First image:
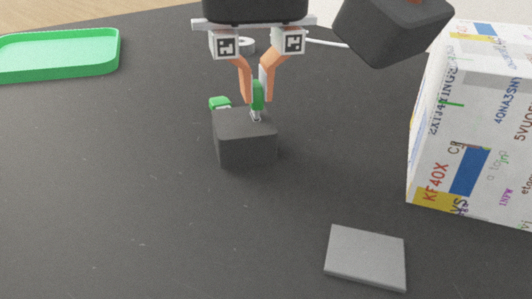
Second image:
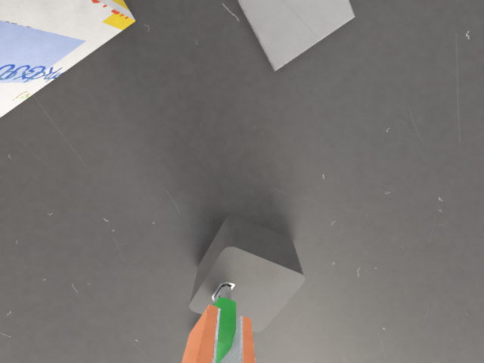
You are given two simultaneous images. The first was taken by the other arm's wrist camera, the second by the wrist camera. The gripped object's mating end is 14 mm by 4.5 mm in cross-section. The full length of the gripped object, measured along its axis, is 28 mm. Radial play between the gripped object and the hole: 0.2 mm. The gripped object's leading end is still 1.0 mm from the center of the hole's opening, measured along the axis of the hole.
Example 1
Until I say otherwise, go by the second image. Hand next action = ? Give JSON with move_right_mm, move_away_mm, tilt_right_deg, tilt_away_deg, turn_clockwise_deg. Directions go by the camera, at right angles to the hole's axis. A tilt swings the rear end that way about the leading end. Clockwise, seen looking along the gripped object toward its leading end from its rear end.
{"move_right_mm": 0.1, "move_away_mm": -0.1, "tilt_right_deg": 0, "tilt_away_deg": 0, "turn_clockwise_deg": 0}
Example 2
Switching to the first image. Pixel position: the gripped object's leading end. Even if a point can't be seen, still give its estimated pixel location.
(255, 115)
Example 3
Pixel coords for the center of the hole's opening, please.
(255, 116)
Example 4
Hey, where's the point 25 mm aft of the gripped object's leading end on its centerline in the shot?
(255, 86)
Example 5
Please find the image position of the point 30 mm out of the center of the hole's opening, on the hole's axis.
(255, 81)
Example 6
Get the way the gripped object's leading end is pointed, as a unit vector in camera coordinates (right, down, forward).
[-0.02, 0.83, 0.56]
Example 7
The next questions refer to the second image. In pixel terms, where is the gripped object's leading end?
(221, 294)
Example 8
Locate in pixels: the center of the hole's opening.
(222, 292)
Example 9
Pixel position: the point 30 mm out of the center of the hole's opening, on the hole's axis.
(216, 357)
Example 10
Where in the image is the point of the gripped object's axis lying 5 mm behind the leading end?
(220, 303)
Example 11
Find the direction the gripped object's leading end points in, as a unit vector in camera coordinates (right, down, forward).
[0.00, -0.42, 0.91]
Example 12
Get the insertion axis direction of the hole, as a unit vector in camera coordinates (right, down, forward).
[0.00, -0.41, 0.91]
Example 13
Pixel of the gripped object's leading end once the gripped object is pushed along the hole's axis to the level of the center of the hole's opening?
(221, 292)
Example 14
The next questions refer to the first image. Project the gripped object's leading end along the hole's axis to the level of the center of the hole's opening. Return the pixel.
(255, 116)
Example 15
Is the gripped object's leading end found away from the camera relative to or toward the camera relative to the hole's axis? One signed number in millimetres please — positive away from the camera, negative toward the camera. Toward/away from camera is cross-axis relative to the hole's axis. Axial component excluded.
0.2
